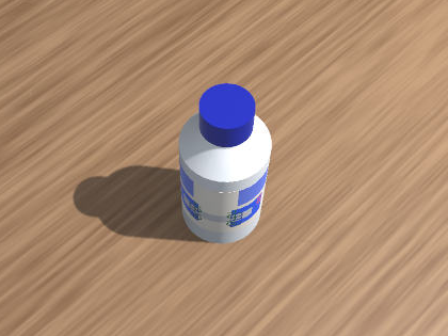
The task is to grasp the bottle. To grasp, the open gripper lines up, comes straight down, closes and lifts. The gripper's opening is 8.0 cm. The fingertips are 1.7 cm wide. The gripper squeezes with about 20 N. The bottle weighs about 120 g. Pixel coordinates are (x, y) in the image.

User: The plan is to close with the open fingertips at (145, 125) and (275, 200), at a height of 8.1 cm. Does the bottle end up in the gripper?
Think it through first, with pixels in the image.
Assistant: Way in: clear.
The fingers overlap it by 2.3 cm from their tips.
They meet a corner or a slope.
That's too steep for friction to hold.
Answer: No.
